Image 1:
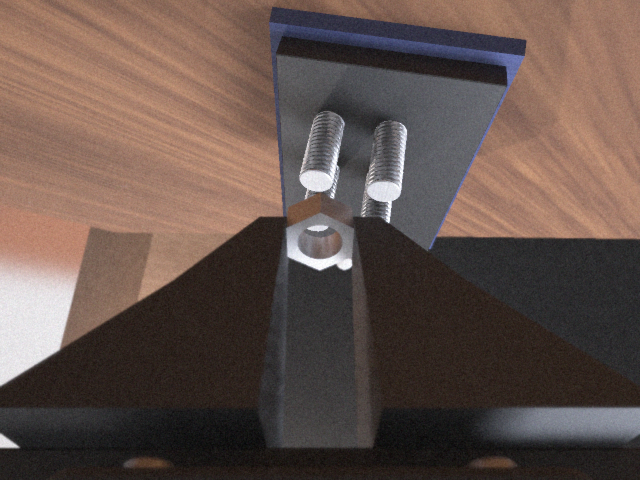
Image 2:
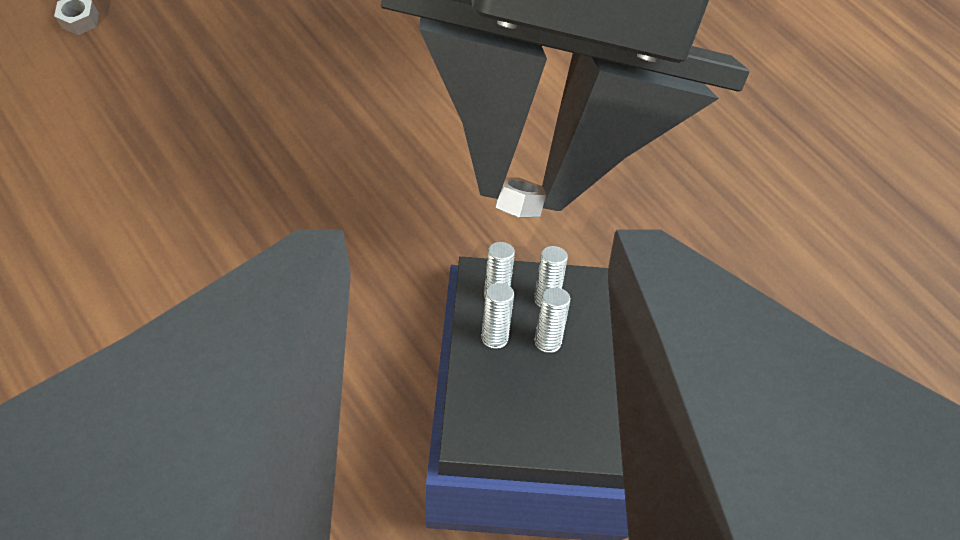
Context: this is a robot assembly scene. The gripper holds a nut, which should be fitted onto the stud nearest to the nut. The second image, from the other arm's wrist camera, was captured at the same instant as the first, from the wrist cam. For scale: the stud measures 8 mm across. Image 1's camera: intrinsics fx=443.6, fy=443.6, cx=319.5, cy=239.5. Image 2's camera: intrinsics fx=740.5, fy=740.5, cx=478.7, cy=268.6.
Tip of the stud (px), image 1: (315, 181)
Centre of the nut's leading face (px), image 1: (319, 221)
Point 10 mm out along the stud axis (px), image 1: (307, 217)
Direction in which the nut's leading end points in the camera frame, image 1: [0.00, -0.66, 0.75]
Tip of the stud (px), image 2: (501, 250)
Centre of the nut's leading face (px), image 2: (516, 208)
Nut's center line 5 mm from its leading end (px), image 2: (520, 192)
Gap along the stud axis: 12.9 mm
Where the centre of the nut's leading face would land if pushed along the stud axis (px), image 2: (512, 242)
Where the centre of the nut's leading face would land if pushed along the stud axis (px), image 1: (329, 173)
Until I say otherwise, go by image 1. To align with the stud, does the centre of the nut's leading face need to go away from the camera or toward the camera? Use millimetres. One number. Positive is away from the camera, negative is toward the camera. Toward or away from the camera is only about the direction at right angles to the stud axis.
4.0
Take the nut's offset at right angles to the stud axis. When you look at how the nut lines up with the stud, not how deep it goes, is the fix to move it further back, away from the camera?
Yes
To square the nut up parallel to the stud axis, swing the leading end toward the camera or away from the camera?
Toward
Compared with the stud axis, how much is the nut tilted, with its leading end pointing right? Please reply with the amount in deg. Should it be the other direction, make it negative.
-6.9
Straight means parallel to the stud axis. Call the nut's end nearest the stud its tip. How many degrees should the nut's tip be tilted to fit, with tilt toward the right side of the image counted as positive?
6.9°
